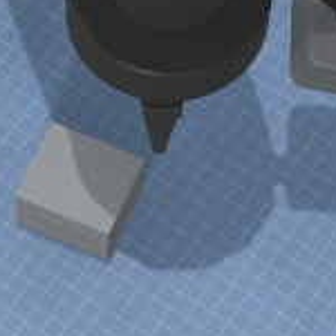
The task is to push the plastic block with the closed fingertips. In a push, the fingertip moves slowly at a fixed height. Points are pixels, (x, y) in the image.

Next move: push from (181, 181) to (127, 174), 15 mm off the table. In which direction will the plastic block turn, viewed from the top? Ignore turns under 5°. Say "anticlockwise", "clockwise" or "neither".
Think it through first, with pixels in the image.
In the image, it goes mostly left.
The center of mass is at (80, 191).
The push's line passes above the center of mass.
Pushing left, above the center of mass, turns it counterclockwise.
Answer: anticlockwise
